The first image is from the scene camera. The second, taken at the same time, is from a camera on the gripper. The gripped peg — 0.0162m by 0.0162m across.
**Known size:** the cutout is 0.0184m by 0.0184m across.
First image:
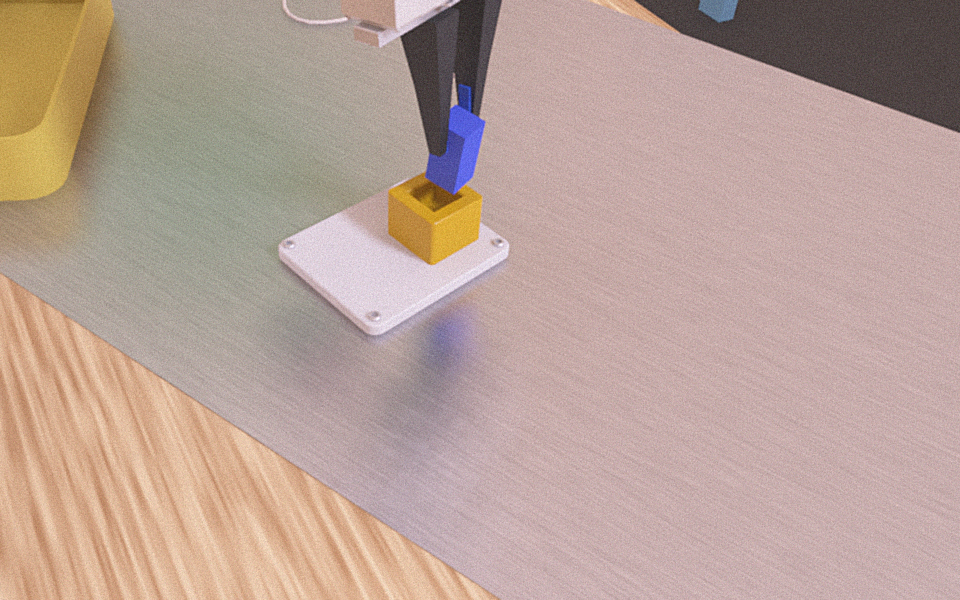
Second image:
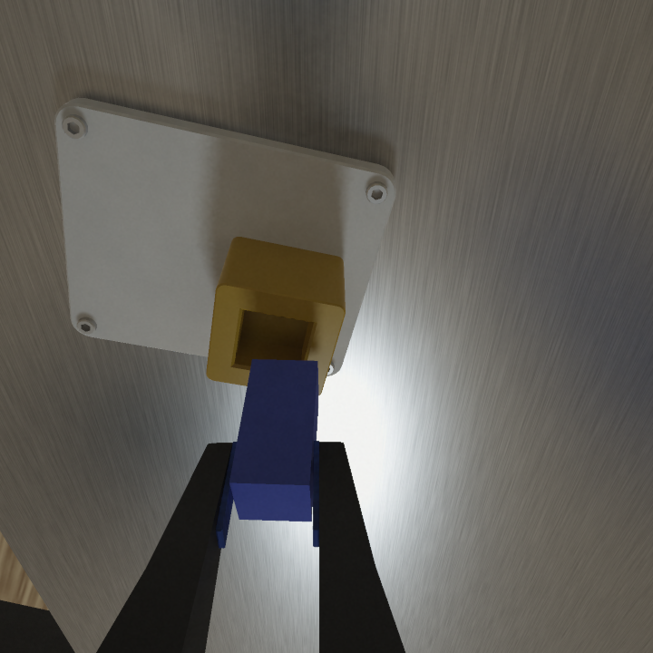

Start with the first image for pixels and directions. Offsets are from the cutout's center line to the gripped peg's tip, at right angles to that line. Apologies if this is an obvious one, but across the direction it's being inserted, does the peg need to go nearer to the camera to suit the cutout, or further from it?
nearer
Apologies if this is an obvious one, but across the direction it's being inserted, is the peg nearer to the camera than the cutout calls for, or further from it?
further
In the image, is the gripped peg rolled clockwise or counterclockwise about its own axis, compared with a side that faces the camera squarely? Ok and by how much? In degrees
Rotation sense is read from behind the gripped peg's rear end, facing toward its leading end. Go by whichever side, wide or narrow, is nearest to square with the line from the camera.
27 deg clockwise
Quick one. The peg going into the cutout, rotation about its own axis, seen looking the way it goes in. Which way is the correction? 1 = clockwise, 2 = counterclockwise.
1
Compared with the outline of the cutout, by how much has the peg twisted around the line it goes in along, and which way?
Anticlockwise, 13°.
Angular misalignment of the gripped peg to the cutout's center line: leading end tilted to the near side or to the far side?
far side
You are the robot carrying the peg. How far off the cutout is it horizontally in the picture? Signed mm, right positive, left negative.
+5.9 mm
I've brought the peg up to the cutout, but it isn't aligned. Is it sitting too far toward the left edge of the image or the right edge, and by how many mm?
The right edge, 5.9 mm
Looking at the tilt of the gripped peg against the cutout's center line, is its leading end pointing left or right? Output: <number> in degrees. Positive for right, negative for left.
-6
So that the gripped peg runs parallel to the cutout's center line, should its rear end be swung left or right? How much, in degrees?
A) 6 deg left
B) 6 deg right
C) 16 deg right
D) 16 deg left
A
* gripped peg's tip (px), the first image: (449, 177)
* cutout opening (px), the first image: (435, 193)
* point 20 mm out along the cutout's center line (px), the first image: (437, 158)
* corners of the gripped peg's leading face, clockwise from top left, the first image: (424, 177), (444, 160), (472, 177), (453, 194)
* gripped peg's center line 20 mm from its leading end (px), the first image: (455, 144)
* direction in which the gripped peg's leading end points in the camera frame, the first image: [-0.18, 0.64, 0.75]
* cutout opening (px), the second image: (272, 345)
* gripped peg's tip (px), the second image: (286, 381)
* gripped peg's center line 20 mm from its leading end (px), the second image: (278, 448)
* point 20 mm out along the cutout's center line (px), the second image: (264, 398)
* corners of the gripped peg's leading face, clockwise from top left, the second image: (252, 359), (317, 360), (319, 401), (258, 399)
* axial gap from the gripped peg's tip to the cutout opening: 9.1 mm
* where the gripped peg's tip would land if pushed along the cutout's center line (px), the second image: (289, 358)
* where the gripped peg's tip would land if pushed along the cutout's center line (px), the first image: (448, 192)
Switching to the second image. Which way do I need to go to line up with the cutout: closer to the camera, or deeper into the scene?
Closer to the camera.
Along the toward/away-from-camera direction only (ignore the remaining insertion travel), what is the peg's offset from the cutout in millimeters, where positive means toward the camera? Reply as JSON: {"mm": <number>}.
{"mm": -3.7}
